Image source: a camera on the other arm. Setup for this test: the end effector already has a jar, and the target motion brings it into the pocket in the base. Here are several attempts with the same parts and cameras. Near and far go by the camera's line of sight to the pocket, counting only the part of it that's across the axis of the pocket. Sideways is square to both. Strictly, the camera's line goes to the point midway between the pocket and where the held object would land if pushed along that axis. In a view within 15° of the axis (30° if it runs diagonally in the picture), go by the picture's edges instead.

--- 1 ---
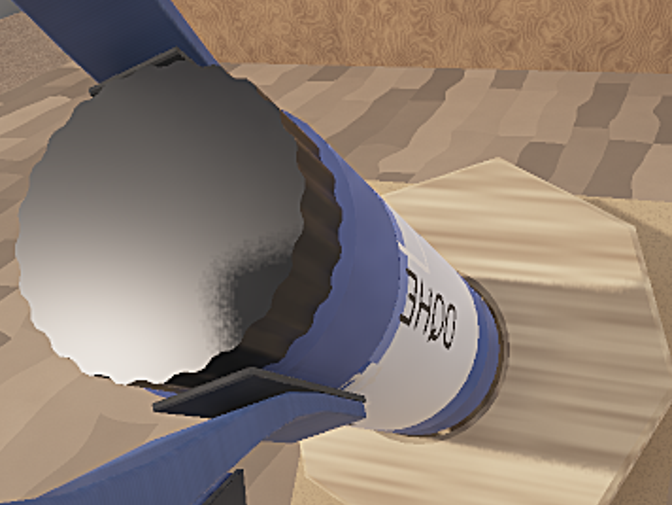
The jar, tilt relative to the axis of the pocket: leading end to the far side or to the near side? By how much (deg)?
0°

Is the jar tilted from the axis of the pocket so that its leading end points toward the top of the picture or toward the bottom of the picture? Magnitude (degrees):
0°

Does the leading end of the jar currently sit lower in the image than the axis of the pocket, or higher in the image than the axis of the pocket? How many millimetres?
0 mm

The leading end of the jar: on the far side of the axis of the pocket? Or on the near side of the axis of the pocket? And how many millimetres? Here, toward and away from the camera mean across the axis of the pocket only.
0 mm

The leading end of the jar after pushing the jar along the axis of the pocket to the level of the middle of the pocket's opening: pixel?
[420, 353]

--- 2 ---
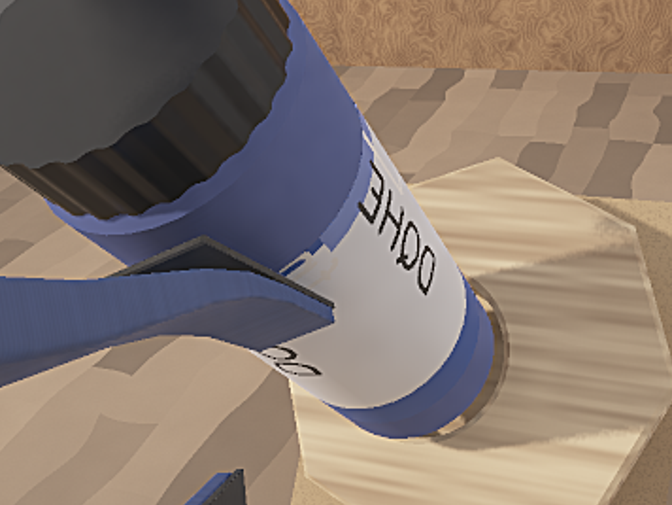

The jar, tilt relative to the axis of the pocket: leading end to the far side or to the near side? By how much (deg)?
10° to the near side

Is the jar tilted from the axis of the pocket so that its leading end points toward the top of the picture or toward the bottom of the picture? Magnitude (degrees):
11° down

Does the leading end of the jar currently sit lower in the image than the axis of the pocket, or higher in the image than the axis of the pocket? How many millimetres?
2 mm lower

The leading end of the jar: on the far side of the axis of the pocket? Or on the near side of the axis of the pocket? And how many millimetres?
2 mm to the near side

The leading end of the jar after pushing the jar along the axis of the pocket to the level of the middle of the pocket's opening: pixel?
[423, 362]

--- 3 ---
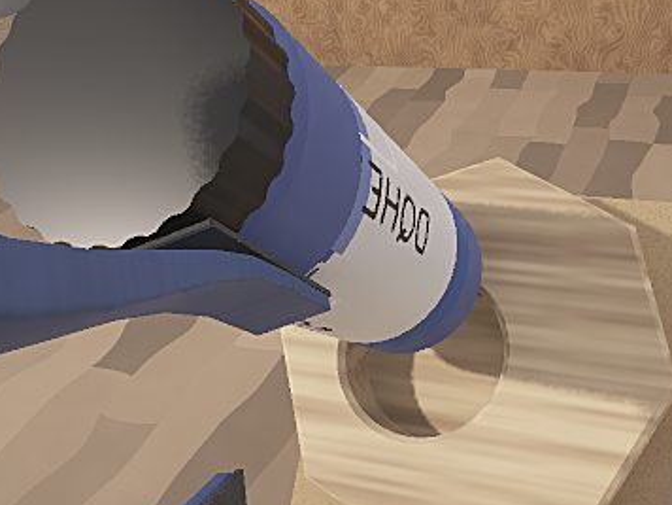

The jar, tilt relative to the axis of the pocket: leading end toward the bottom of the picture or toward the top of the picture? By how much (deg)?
2° up

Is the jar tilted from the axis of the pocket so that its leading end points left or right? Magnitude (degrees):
2° right

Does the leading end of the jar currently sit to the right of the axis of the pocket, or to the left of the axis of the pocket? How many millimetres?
4 mm left

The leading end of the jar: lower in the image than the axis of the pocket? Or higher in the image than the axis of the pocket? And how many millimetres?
24 mm higher

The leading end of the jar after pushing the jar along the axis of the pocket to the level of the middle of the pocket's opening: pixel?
[407, 275]
